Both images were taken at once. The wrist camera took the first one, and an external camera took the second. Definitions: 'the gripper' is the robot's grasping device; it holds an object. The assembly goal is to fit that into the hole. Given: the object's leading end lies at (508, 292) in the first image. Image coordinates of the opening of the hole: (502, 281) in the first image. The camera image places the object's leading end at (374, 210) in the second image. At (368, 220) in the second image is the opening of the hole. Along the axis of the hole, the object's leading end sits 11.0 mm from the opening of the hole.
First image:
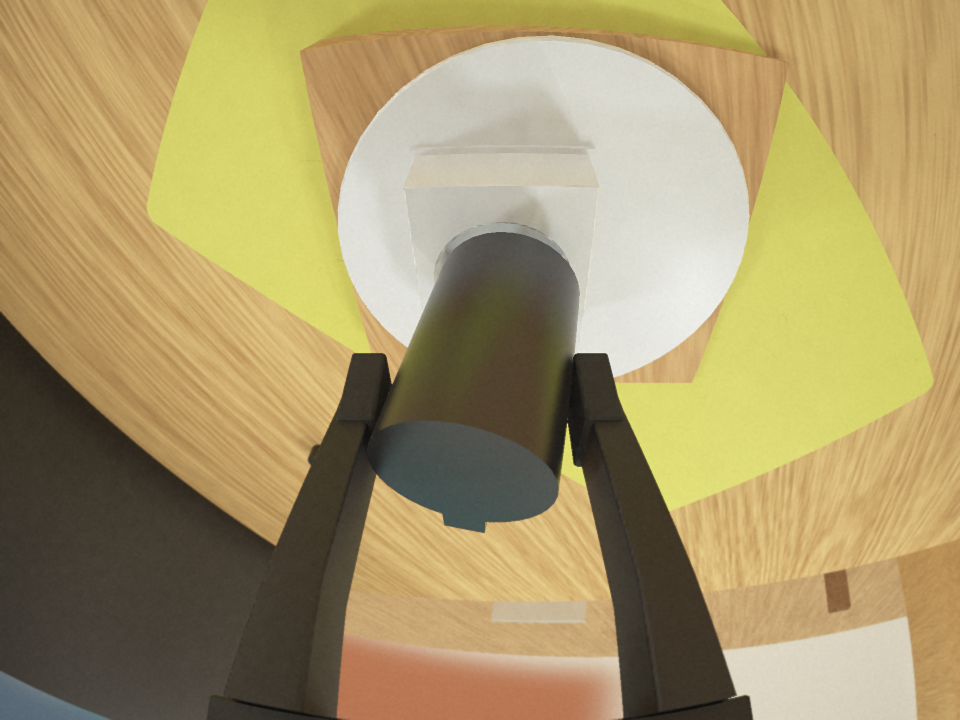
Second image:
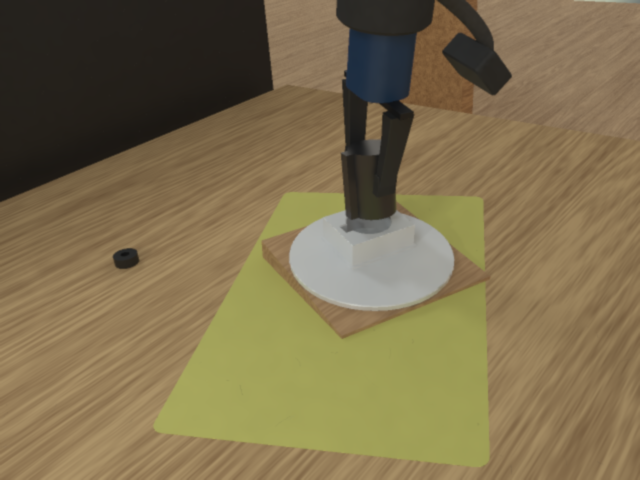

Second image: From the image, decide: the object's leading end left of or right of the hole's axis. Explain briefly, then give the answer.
Leading end at (374, 210), hole at (368, 220)
Gap along the axis ≈ 11.0 mm
Pushed straight in, it lands at (373, 220)
Its miss has a component of 5.4 px right
Scale that way ≈ 1.09 px/mm
Offset = 5.4 / 1.09 = 5.0 mm
So: right
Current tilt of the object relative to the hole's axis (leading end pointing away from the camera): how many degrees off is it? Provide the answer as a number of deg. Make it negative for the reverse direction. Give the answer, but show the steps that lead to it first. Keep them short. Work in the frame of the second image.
If it were straight, the object would be seen about 58° from end-on
It's seen about 65° from end-on
Its rear end leans 65 - 58 = 7° away from the camera, so its leading end points towards the camera
So: -7
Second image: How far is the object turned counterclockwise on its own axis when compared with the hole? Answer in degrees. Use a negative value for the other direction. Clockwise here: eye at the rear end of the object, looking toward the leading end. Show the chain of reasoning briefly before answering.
Across its leading end, its midline runs from (351, 217) to (396, 203)
Matched to the hole, that would run from (352, 217) to (395, 203)
So it's rolled about 2° clockwise
So: -2
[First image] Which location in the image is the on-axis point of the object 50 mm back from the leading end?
(471, 436)
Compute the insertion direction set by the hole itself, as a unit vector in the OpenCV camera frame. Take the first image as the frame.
[0.05, -0.73, 0.68]
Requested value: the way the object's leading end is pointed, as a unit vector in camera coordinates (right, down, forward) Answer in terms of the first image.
[0.20, -0.72, 0.66]
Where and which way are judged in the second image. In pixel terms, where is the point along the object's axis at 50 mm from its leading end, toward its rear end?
(371, 158)
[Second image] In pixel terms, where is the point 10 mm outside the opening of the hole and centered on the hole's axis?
(368, 211)
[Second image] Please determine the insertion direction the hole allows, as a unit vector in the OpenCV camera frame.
[0.02, 0.82, 0.57]
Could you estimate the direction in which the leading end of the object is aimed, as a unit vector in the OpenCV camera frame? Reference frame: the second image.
[0.09, 0.88, 0.46]
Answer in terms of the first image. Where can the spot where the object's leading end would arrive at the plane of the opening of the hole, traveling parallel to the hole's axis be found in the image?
(509, 269)
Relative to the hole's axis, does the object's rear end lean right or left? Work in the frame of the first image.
left
